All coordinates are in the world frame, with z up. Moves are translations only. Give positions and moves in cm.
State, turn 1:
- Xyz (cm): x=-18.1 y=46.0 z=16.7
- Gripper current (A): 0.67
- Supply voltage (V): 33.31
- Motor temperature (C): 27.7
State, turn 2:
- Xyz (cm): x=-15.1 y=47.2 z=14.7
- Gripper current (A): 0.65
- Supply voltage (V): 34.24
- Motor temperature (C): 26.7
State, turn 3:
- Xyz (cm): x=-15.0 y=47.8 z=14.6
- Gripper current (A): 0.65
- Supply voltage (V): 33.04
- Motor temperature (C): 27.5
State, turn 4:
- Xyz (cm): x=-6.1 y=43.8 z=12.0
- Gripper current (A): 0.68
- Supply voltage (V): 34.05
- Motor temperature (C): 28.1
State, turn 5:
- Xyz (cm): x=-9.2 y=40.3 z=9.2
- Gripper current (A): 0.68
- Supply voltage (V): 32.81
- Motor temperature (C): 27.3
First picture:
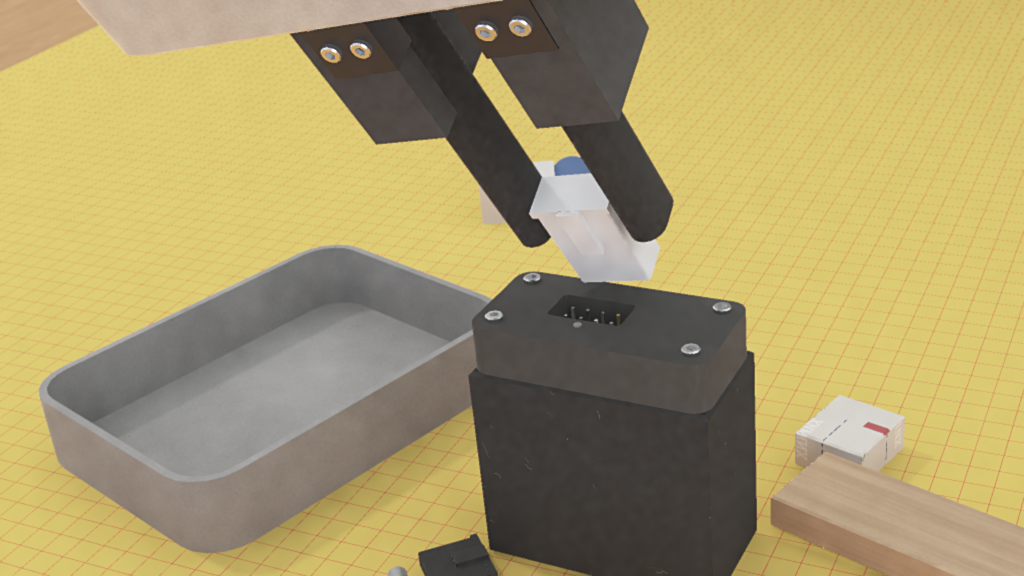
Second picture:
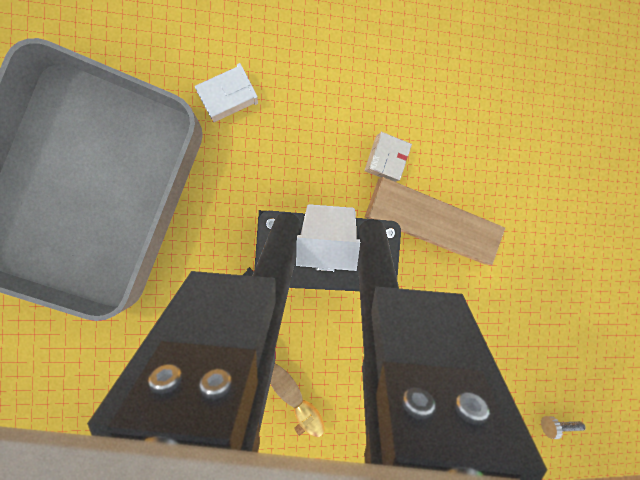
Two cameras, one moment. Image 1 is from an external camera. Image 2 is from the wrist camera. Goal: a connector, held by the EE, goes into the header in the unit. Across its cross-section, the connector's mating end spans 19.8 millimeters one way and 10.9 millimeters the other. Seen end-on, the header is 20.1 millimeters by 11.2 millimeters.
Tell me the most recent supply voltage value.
32.81 V
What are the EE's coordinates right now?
x=-9.2 y=40.3 z=9.2
